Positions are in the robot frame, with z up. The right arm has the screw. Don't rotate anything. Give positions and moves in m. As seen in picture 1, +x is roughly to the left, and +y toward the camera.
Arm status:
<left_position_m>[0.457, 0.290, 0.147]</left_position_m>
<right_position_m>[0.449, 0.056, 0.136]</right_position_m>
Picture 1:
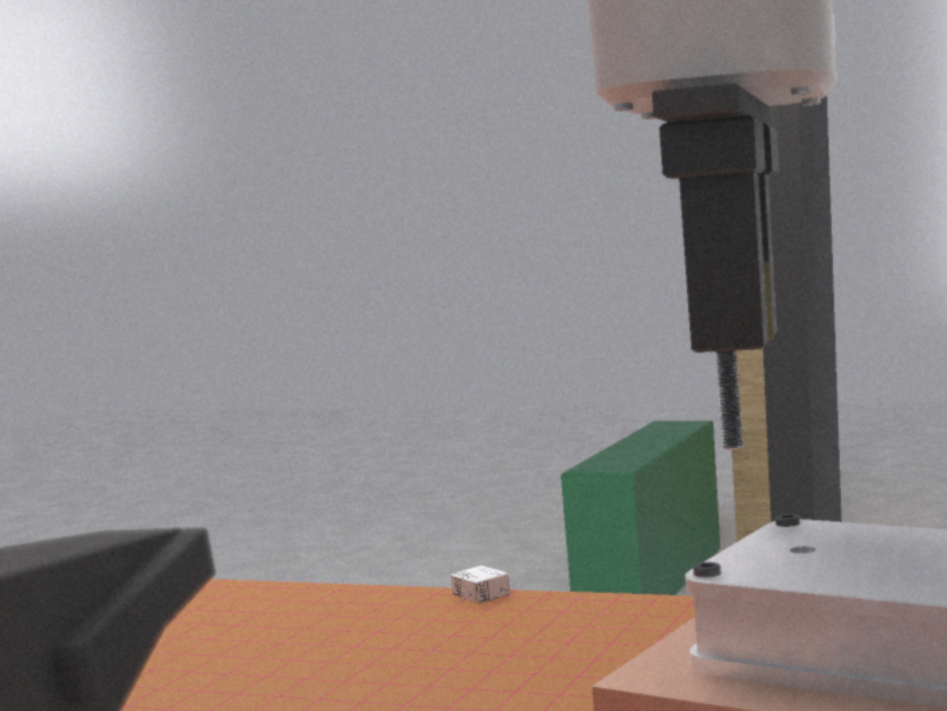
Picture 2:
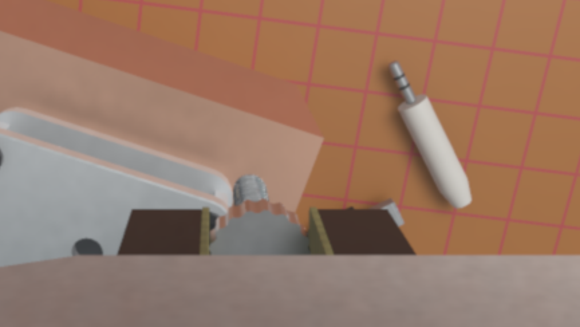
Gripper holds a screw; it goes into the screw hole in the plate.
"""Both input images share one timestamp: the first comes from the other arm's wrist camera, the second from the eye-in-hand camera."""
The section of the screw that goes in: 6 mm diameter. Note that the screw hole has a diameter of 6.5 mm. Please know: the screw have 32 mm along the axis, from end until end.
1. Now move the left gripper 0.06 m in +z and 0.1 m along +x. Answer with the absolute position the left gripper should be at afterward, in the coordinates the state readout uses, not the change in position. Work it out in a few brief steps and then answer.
Now at [0.457, 0.290, 0.147]
Move by [0.100, 0.000, 0.060]
x: 0.457 + 0.100 = 0.557
y: 0.290 + 0.000 = 0.290
z: 0.147 + 0.060 = 0.207
Answer: [0.557, 0.290, 0.207]
